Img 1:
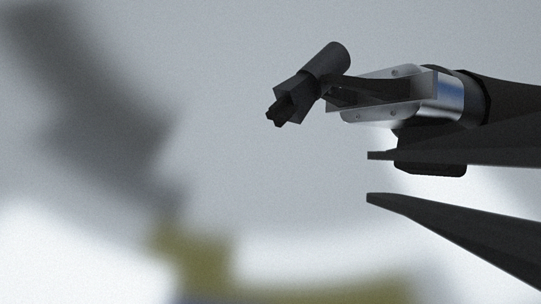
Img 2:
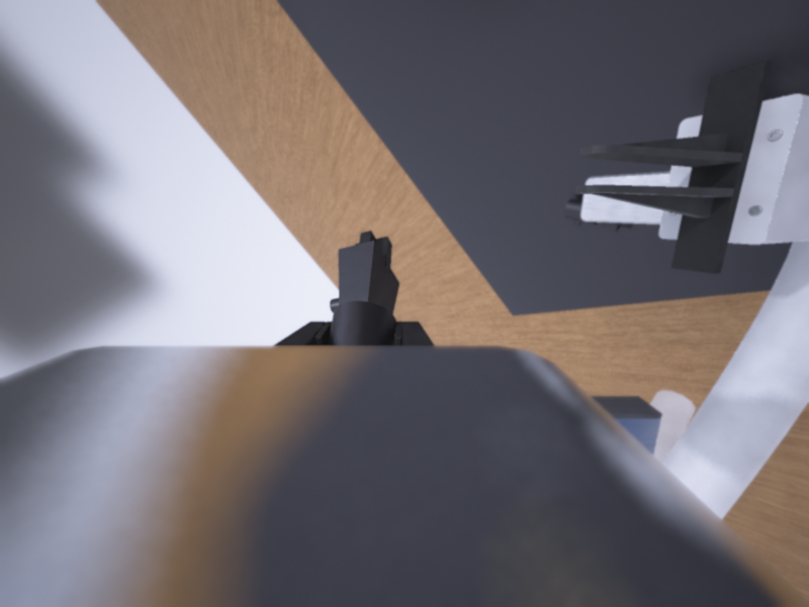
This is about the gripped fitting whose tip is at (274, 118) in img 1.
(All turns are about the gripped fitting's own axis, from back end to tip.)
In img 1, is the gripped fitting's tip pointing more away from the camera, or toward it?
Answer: Toward
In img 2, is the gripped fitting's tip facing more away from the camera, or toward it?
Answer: Away
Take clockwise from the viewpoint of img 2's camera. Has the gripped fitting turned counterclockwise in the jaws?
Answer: Yes
